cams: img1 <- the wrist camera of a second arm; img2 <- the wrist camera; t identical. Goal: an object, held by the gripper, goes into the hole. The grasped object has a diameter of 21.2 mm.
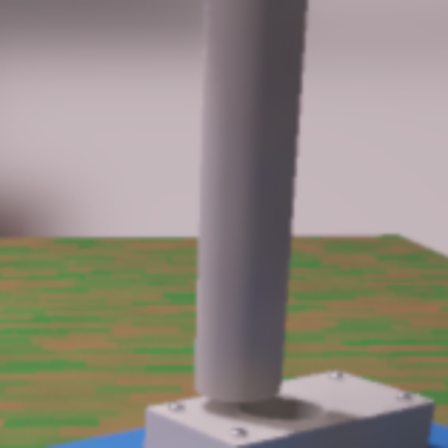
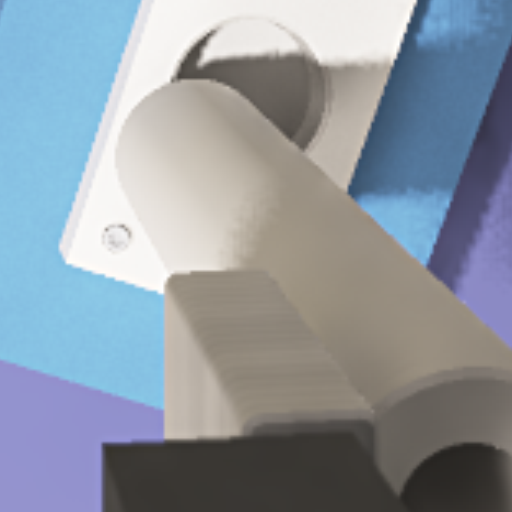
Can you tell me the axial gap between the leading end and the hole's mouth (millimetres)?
4.8 mm

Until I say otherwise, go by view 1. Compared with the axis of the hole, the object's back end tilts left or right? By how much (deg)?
left, 1 degree

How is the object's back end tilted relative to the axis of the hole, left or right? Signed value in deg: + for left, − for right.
+1

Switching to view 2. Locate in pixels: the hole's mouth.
(250, 99)

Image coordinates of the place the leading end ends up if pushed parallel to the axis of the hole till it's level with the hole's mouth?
(186, 151)

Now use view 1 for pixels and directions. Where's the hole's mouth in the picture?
(281, 406)

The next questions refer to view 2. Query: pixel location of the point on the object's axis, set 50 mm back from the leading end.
(259, 243)

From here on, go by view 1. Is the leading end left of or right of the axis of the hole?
left

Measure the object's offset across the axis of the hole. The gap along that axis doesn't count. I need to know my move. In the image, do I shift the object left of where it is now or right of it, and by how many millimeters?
Right of it, 11.1 mm

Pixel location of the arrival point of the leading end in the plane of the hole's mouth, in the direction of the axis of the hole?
(236, 406)

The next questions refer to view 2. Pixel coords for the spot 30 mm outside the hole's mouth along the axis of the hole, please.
(292, 122)

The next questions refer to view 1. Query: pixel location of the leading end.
(238, 387)

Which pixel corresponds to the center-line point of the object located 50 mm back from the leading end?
(248, 173)

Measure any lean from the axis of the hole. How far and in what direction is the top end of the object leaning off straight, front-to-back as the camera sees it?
4° toward the camera

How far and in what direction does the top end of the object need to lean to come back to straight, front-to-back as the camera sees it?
4° away from the camera

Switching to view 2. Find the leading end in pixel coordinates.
(191, 156)

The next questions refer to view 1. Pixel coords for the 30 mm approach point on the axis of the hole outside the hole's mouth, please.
(293, 283)
